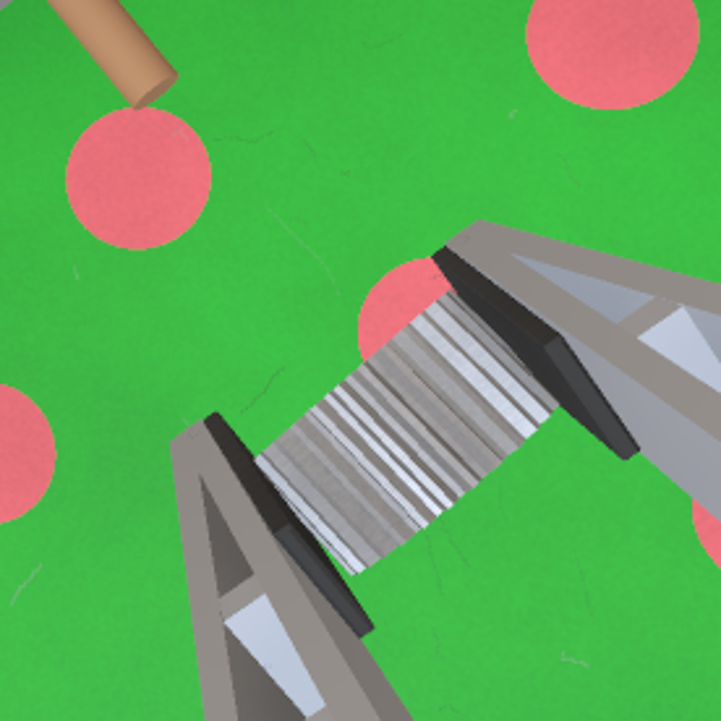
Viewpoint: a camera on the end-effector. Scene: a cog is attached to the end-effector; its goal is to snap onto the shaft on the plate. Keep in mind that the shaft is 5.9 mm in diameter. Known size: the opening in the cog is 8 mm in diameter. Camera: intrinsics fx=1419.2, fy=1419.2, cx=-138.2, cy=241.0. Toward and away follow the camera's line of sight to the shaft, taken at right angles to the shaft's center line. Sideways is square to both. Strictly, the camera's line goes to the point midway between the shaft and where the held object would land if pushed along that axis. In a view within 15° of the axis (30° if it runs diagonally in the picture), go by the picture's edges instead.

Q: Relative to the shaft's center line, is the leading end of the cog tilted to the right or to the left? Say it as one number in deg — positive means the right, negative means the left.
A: -6
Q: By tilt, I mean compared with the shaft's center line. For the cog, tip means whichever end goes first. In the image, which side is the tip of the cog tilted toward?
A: Left
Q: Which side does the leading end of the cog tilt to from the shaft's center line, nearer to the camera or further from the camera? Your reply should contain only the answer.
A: further
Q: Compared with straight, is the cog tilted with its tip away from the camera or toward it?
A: It's tilted with its tip away from the camera.
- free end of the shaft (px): [156, 92]
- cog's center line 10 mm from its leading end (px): [422, 454]
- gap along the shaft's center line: 35 mm
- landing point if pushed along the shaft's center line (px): [132, 108]
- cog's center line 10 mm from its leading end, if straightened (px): [413, 460]
